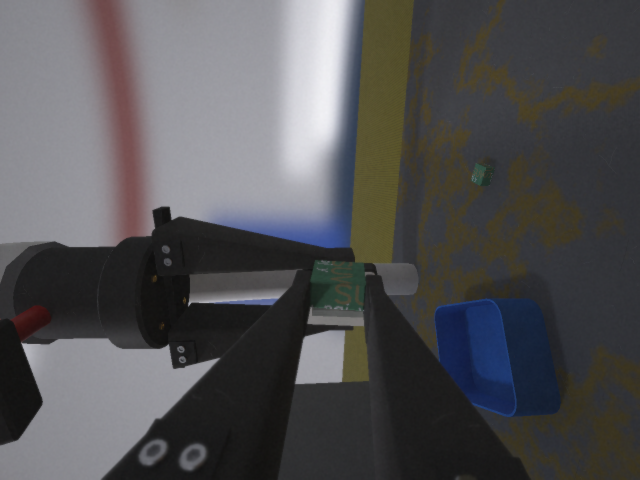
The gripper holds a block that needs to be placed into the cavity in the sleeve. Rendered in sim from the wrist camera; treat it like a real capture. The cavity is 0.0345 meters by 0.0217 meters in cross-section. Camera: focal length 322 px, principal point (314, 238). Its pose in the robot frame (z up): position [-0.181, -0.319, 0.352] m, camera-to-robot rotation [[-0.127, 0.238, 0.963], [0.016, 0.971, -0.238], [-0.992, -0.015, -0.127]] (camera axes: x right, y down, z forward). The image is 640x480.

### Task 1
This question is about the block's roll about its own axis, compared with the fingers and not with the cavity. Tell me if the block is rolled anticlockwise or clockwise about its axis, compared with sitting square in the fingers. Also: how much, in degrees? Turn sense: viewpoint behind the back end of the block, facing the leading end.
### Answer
anticlockwise, 1 degree
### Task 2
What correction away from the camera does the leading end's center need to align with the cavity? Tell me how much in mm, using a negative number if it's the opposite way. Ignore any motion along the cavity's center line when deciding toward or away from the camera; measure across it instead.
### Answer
24
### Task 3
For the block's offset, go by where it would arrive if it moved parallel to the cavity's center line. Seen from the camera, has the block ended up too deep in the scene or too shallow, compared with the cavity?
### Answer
Too shallow
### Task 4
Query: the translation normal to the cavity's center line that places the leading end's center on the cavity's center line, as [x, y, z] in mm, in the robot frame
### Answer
[11.9, 20.8, -1.3]
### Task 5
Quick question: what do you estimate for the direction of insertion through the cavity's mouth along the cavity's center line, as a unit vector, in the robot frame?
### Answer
[0.84, -0.49, -0.22]
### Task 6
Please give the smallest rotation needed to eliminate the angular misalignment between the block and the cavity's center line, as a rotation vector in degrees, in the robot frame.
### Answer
[1, 0, 4]
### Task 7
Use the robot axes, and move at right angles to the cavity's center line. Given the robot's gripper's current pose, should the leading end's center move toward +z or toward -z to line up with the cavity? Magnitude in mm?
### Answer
-z, 1 mm
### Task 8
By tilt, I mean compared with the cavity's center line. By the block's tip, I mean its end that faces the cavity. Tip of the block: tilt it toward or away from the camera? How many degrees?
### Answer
Away, 4°
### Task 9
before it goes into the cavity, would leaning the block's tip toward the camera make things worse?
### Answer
yes
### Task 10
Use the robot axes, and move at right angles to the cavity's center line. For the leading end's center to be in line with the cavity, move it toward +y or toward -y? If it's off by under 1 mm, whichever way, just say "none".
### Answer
+y
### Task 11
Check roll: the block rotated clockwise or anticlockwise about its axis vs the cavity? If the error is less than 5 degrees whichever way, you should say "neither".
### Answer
neither
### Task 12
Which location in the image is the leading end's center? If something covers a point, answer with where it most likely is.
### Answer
(338, 272)
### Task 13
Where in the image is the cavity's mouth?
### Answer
(338, 301)
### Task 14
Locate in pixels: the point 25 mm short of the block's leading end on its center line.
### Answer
(337, 294)
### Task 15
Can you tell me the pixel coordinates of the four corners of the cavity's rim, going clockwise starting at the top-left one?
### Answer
(311, 285), (366, 286), (365, 317), (312, 315)
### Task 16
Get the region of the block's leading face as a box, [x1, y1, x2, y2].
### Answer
[315, 260, 362, 284]
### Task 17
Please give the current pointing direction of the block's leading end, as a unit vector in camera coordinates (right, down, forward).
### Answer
[0.10, -0.34, 0.93]
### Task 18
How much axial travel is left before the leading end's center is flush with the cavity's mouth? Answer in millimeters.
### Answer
10 mm
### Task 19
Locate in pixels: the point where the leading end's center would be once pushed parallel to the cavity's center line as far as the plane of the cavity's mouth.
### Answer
(339, 266)
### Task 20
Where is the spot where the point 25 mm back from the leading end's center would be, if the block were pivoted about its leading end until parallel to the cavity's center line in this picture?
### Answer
(337, 291)
